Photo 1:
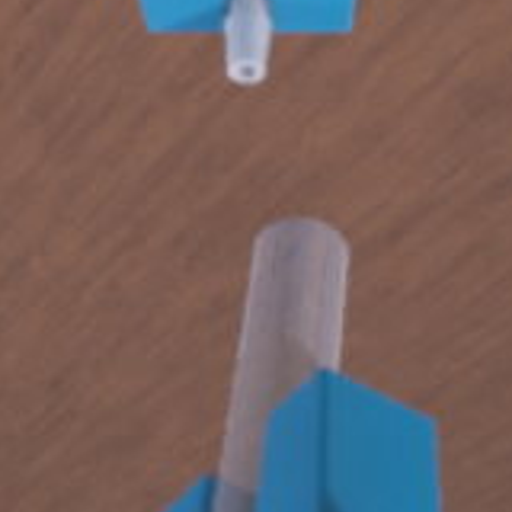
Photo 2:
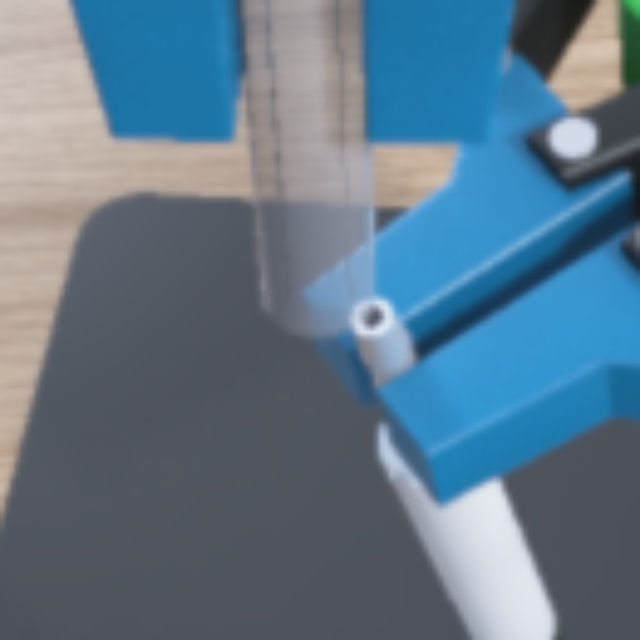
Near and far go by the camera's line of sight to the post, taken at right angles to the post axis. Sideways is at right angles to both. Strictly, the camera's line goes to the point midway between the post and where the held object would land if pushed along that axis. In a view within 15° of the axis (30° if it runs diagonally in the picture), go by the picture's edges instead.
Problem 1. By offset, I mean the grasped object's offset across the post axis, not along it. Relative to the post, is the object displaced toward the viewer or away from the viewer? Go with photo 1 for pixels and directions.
Away from the viewer

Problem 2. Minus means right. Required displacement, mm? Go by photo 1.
6 mm

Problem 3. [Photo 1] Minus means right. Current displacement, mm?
-6 mm

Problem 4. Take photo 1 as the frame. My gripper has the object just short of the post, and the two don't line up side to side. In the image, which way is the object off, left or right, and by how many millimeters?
Right, 6 mm

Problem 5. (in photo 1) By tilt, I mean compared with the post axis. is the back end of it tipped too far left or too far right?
left

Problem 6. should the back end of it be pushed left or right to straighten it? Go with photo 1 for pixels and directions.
right

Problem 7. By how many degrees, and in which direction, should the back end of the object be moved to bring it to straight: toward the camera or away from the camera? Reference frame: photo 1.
15.1°, away from the camera
